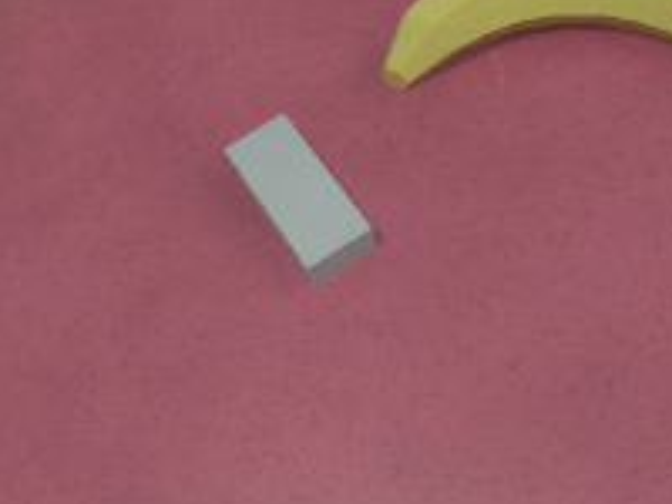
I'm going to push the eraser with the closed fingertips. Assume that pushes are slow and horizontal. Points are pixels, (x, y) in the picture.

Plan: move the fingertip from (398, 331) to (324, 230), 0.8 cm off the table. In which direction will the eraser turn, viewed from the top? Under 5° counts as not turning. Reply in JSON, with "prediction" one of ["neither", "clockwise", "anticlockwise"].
{"prediction": "neither"}

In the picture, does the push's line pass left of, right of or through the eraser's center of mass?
Through it

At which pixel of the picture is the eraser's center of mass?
(298, 196)

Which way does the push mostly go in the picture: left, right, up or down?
up
